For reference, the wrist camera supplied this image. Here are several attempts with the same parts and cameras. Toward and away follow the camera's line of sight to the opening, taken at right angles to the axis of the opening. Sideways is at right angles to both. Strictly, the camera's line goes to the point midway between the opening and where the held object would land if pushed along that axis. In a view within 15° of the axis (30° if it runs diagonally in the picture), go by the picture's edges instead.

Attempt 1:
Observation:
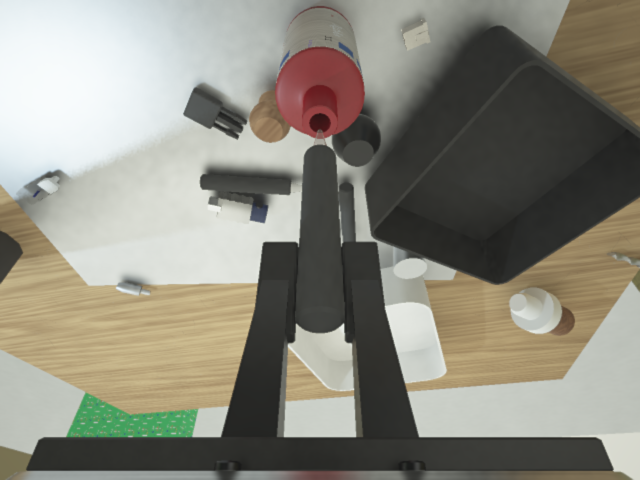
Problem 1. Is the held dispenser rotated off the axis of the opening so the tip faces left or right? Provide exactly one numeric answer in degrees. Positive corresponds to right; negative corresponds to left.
0

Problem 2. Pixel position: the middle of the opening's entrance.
(320, 123)

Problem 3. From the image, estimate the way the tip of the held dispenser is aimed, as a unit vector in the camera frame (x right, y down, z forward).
[0.00, -0.73, 0.68]

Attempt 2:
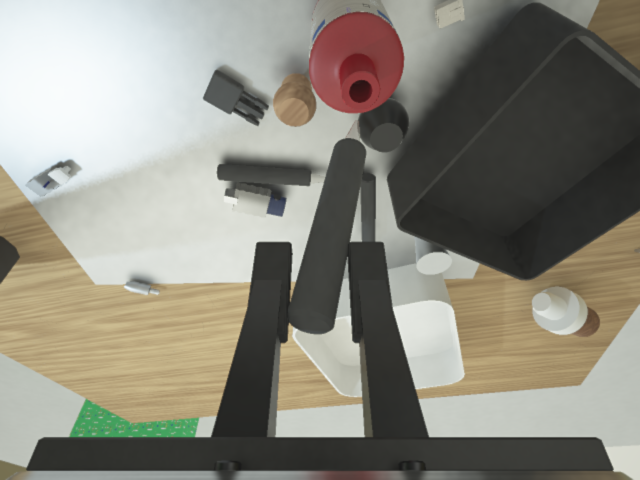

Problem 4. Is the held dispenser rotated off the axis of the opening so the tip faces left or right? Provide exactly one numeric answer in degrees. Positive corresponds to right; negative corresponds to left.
12

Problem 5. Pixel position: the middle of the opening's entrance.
(360, 91)

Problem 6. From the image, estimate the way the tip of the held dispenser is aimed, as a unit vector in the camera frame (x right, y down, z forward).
[0.20, -0.77, 0.60]

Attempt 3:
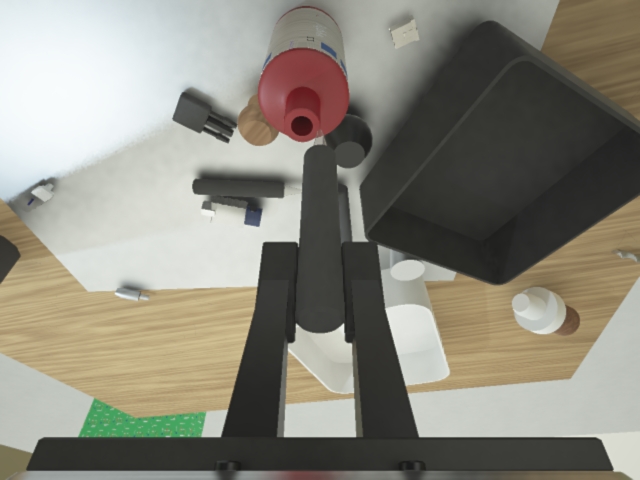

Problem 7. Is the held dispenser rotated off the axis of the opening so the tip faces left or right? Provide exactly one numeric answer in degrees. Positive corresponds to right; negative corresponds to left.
0

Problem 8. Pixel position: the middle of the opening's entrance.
(301, 126)

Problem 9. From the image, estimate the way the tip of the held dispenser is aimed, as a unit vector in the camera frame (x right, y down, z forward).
[0.00, -0.73, 0.68]

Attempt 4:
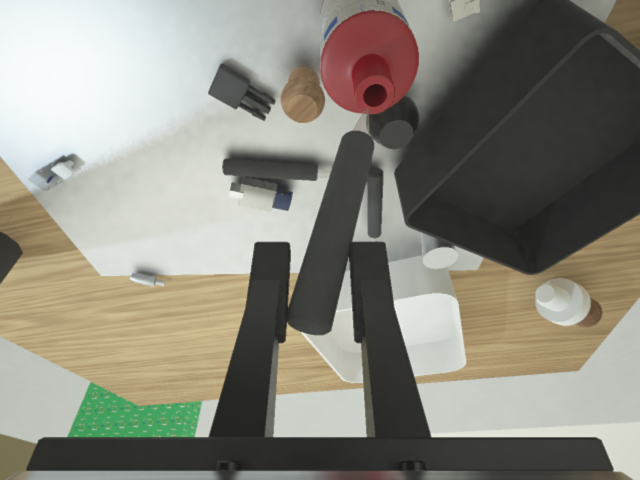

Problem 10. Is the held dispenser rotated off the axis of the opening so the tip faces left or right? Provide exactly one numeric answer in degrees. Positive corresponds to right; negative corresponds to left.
16

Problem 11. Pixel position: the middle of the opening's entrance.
(375, 95)

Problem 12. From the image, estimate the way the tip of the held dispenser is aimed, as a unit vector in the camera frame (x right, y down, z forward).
[0.24, -0.81, 0.53]

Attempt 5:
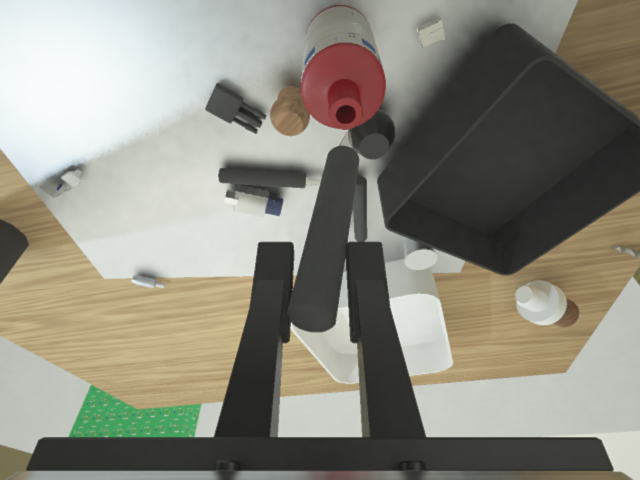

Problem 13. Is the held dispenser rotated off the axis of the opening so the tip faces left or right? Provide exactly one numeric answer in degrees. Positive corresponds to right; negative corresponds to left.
9

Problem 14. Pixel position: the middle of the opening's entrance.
(345, 114)

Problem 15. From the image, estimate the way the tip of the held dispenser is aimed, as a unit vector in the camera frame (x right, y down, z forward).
[0.16, -0.72, 0.67]

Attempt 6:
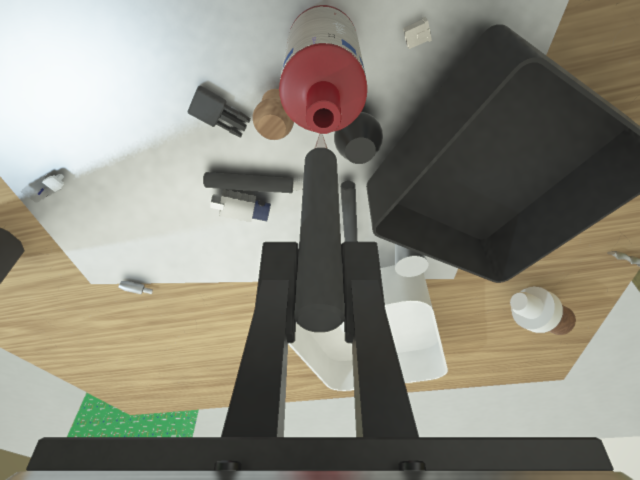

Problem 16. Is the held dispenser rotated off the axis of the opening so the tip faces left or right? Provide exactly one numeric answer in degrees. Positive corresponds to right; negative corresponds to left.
0

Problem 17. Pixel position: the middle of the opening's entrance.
(323, 118)

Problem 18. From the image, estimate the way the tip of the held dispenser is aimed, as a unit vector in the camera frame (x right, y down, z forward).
[0.01, -0.72, 0.70]

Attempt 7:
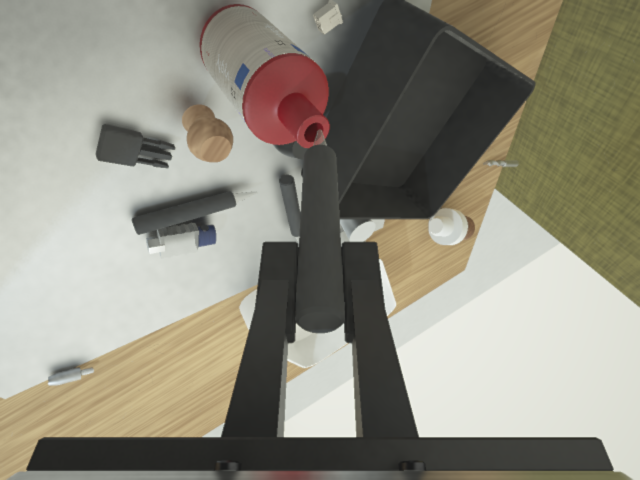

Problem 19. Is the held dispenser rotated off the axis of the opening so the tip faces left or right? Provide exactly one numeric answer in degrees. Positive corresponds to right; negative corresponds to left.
21

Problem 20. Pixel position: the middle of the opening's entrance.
(313, 132)

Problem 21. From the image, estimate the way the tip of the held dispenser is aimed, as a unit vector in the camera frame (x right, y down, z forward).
[0.00, -0.73, 0.68]

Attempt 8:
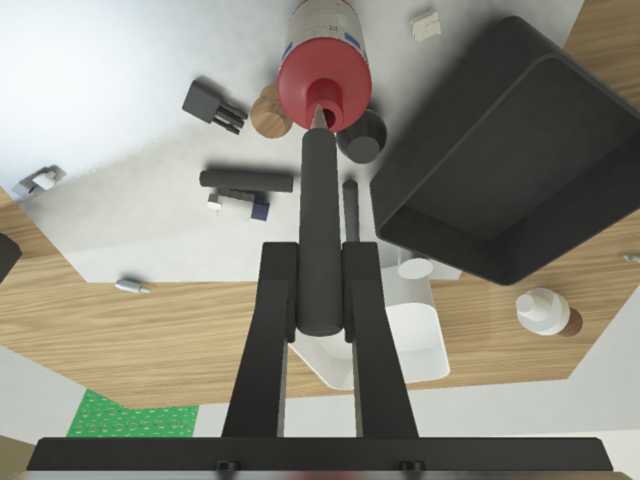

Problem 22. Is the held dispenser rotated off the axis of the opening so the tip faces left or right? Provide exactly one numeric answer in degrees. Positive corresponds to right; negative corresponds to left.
-1

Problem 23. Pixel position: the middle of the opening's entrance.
(324, 119)

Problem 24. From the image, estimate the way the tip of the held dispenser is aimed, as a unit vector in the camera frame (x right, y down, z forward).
[0.00, -0.84, 0.54]
